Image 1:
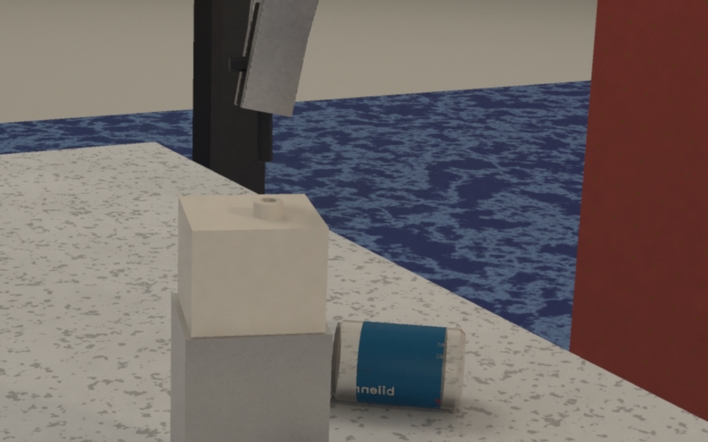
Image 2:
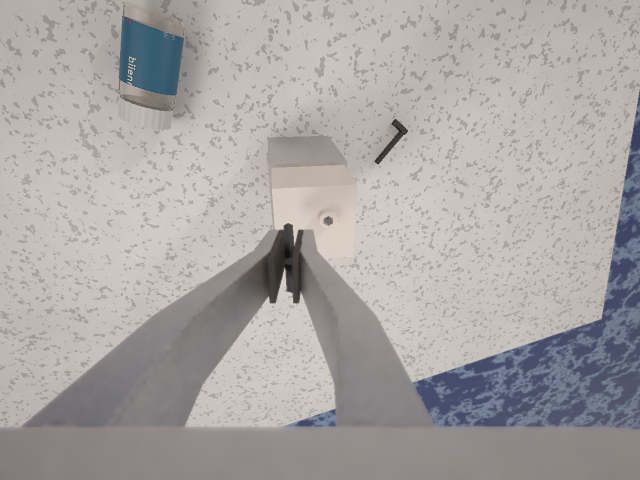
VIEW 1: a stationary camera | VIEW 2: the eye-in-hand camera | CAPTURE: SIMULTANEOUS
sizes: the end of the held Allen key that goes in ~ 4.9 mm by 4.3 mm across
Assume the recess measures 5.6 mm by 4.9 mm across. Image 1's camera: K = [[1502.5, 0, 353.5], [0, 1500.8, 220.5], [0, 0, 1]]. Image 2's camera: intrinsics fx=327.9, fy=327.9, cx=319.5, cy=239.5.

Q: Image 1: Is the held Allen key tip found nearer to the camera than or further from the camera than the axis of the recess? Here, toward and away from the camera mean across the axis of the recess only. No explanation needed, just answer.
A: further
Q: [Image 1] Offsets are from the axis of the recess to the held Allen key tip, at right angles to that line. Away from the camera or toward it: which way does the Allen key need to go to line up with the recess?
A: toward
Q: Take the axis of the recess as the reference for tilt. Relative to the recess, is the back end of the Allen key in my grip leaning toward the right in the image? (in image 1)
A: No
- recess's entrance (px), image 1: [268, 200]
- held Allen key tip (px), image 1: [265, 161]
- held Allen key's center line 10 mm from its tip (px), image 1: [264, 130]
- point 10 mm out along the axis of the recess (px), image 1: [269, 169]
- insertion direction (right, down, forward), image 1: [-0.04, 0.96, 0.26]
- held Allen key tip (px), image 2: [288, 227]
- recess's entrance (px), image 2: [328, 221]
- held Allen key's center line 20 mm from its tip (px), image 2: [289, 250]
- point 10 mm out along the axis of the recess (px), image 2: [331, 230]
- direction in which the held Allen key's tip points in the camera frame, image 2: [-0.11, -0.51, 0.85]
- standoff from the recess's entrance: 7.8 mm
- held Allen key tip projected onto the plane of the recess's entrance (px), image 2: [287, 219]
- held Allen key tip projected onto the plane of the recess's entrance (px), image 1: [264, 184]
